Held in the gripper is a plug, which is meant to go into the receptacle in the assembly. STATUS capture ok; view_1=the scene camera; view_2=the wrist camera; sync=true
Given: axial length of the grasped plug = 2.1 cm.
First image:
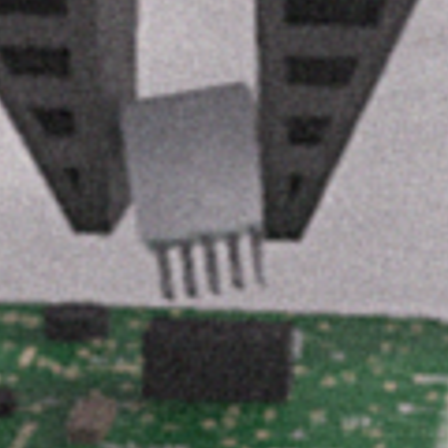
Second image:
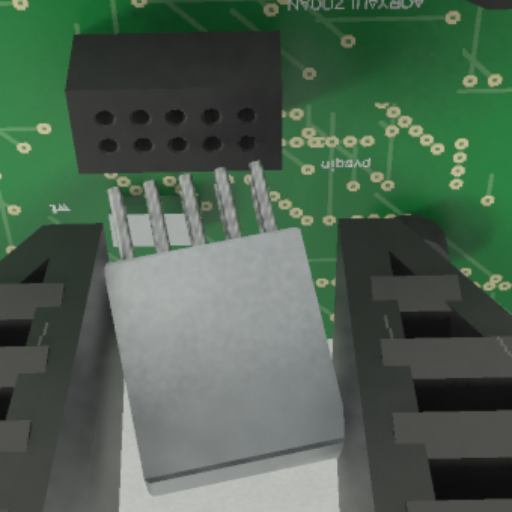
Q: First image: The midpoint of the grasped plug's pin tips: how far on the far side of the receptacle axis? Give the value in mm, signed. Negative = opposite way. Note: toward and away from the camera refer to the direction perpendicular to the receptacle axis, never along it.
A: 2.1
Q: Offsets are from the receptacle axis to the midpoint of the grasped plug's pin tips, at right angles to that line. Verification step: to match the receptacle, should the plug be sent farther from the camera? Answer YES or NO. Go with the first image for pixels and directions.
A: NO
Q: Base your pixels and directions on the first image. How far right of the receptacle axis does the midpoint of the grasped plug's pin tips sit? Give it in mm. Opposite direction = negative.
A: -0.3
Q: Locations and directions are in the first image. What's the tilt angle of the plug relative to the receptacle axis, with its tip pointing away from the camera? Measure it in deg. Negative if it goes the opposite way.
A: -27
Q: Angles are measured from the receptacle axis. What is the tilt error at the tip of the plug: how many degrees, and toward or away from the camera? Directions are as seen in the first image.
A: 27° toward the camera
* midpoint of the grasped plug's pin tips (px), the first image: [215, 292]
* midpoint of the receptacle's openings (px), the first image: [218, 328]
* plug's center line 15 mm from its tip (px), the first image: [195, 153]
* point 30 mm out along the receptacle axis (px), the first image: [216, 47]
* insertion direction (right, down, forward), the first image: [-0.02, 0.94, 0.34]
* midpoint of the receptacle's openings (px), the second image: [177, 131]
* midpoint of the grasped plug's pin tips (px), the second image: [185, 184]
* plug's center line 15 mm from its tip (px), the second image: [228, 381]
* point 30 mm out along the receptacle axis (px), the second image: [158, 471]
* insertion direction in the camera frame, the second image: [-0.02, -0.74, 0.67]
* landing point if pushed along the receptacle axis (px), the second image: [187, 153]
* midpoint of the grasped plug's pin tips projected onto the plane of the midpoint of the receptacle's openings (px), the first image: [215, 323]
